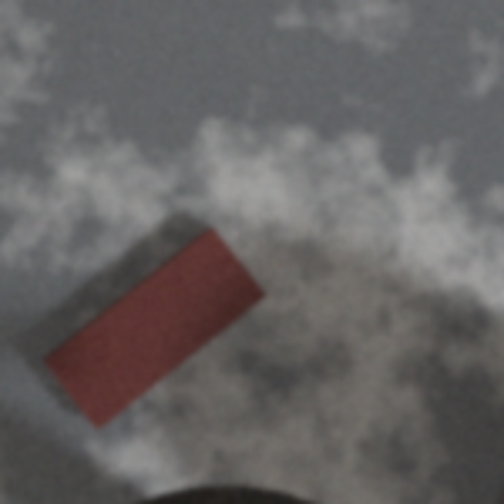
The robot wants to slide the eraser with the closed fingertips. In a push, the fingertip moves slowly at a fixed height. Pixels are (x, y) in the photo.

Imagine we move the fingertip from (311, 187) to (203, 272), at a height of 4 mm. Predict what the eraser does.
It slides along with almost no turn.
